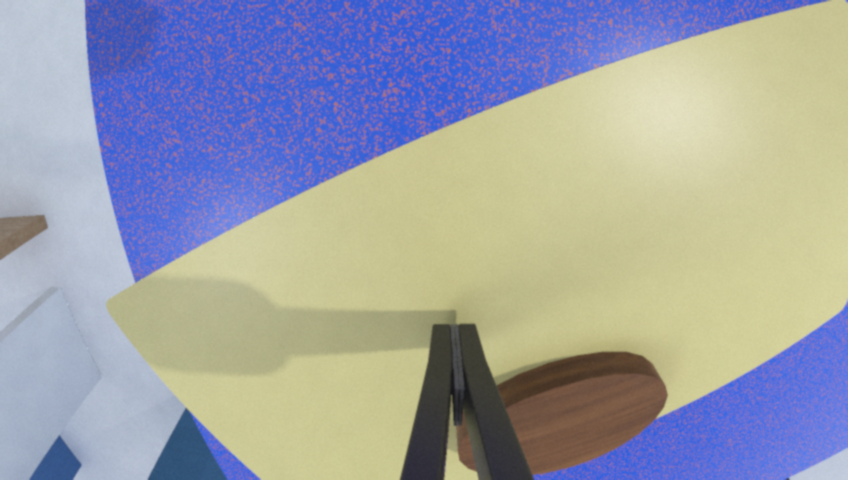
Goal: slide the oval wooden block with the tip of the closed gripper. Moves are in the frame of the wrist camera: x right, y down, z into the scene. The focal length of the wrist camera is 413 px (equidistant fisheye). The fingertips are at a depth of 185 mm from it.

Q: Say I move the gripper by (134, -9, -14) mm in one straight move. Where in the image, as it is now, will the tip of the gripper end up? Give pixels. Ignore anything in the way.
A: (714, 315)

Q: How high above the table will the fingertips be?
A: 19 mm

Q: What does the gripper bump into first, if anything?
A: Nothing

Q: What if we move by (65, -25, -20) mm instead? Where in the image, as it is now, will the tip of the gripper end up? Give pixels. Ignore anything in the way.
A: (606, 291)
